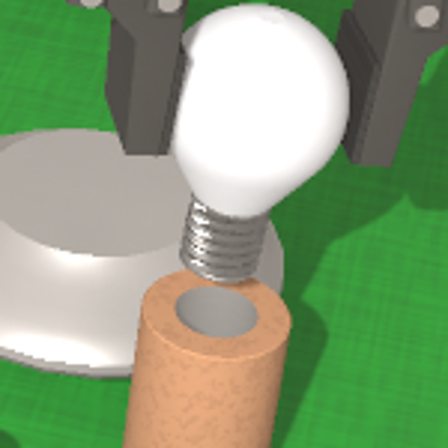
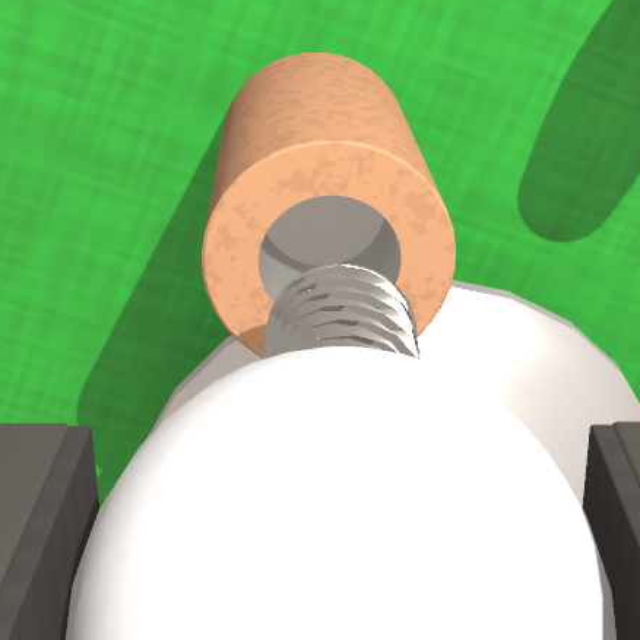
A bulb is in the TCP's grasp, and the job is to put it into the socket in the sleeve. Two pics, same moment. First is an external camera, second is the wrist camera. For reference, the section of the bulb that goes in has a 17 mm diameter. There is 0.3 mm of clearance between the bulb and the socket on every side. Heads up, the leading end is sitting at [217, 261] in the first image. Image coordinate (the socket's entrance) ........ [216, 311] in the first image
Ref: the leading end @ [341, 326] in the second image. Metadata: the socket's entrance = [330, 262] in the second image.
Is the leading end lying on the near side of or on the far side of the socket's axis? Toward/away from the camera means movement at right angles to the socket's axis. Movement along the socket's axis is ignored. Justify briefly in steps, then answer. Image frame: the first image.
The first image: leading end at [217, 261], socket at [216, 311]
The second image: leading end at [341, 326], socket at [330, 262]
Let g be the gap along the axis, d the offset away from the first image's camera, and s the offset to the right in the first image
s ≈ -1.3 mm
In the first image it looks 10.3 mm out along the axis: 0.8 g + 0.6 d = 10.3
In the second image it looks 7.2 mm out along the axis: 0.44 g + 0.82 d - 0.36 s = 7.2
Solving: g = 11.2 mm, d = 2.2 mm
Final answer: Far side
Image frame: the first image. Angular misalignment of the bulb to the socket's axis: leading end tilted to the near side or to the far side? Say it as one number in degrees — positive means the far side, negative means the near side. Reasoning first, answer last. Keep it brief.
Leading end at [217, 261]
50 mm back along its center line: [263, 53]
If it were straight, that would be at [248, 57]
The difference has a component of 7.0 px to the far side
At about 2.57 px/mm, that's 7.0 / 2.57 = 2.7 mm
Its back end leans asin(2.7 / 50) = 3° that way, so its leading end points to the near side
Final answer: -3
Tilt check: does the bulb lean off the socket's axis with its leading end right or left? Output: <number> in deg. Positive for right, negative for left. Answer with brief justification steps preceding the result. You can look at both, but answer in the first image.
Leading end at [217, 261]
50 mm back along its center line: [263, 53]
If it were straight, that would be at [248, 57]
The difference has a component of 13.6 px right
At about 5.07 px/mm, that's 13.6 / 5.07 = 2.7 mm
Its back end leans asin(2.7 / 50) = 3° that way, so its leading end points left
Final answer: -3
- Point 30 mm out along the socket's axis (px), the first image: [234, 194]
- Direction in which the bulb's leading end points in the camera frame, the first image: [-0.14, 0.87, 0.48]
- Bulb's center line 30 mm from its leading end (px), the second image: [341, 526]
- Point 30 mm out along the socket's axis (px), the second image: [348, 406]
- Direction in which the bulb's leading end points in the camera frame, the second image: [-0.01, -0.30, 0.95]
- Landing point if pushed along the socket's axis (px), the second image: [335, 279]
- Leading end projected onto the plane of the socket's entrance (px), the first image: [211, 304]
